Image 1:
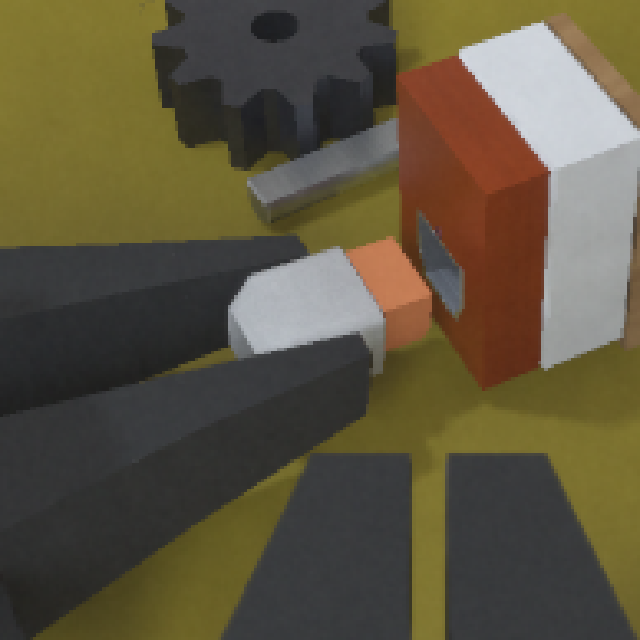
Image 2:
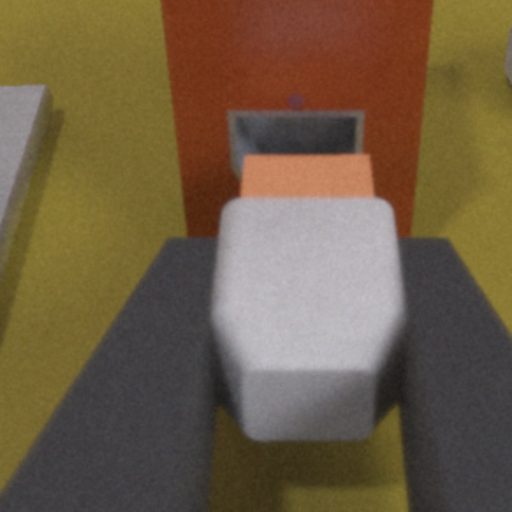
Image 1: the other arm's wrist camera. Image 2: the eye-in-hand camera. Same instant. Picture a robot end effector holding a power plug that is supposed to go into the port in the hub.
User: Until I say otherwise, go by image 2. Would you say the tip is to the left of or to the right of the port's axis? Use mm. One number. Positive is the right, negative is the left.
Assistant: 1.6

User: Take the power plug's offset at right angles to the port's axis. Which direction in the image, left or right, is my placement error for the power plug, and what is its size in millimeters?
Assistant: Right, 1.6 mm

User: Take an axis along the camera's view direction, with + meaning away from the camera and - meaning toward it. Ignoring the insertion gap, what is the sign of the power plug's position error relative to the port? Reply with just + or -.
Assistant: +

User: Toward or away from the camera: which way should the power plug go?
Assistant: Toward the camera

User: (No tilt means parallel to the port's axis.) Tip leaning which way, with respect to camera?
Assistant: Away from the camera.
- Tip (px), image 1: (411, 291)
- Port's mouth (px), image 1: (440, 269)
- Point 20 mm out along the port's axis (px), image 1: (345, 305)
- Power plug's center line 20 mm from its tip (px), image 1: (315, 324)
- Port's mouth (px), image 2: (296, 158)
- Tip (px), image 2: (307, 197)
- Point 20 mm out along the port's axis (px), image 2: (294, 259)
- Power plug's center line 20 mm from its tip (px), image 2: (307, 302)
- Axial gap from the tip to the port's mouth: 6.8 mm
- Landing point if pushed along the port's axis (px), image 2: (307, 165)
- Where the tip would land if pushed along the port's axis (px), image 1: (443, 279)
